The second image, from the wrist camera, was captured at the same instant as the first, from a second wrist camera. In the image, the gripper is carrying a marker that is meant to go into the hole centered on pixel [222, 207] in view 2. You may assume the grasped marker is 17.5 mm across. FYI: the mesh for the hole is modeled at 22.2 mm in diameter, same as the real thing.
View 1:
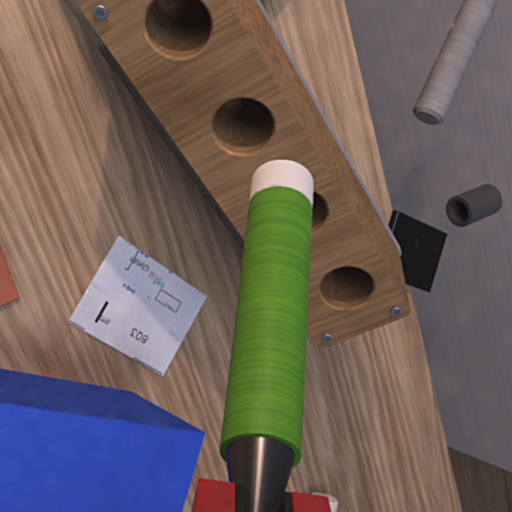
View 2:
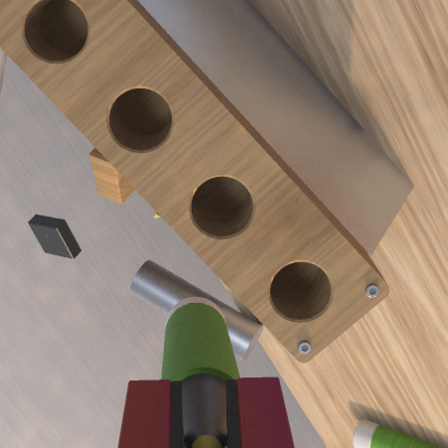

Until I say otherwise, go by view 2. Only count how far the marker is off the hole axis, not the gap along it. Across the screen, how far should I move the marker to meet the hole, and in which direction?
11 mm to the right
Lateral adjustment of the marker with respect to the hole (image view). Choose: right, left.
Right
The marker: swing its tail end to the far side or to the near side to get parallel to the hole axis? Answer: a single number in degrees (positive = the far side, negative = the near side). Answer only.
11
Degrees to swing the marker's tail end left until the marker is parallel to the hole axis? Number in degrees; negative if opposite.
1
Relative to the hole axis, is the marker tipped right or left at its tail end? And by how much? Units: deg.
Right, 1°
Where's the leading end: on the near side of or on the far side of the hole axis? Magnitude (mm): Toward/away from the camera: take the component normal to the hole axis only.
Far side, 19 mm
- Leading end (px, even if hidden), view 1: (282, 181)
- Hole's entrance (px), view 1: (243, 127)
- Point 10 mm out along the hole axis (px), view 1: (242, 140)
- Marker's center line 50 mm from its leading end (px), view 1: (271, 319)
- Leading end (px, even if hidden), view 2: (195, 326)
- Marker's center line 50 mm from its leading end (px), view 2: (199, 366)
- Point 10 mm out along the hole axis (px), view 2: (222, 214)
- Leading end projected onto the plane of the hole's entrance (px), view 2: (194, 259)
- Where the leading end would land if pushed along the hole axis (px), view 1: (282, 83)
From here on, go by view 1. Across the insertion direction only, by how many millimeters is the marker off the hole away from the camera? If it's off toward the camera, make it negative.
-17 mm
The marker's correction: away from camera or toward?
Away from the camera.
